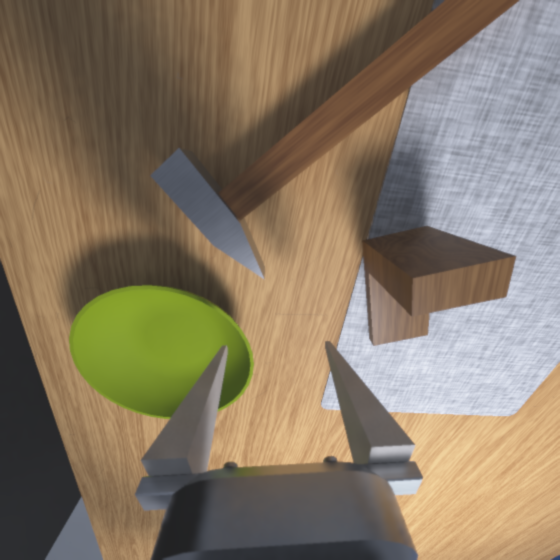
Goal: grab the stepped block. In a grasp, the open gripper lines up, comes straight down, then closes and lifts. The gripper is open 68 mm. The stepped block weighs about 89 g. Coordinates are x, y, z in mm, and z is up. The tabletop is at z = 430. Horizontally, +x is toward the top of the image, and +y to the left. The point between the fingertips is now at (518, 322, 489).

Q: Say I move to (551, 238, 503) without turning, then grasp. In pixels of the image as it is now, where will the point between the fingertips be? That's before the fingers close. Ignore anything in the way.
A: (419, 315)

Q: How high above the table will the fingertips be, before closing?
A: 73 mm

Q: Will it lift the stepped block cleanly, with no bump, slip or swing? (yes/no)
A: no

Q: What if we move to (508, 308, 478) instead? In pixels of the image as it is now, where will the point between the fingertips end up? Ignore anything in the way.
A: (295, 346)

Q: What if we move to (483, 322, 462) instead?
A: (275, 356)

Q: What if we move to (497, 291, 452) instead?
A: (310, 334)

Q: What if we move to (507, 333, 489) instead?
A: (261, 358)

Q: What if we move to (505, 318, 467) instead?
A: (281, 339)

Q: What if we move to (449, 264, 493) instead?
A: (348, 413)

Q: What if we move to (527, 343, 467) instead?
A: (247, 317)
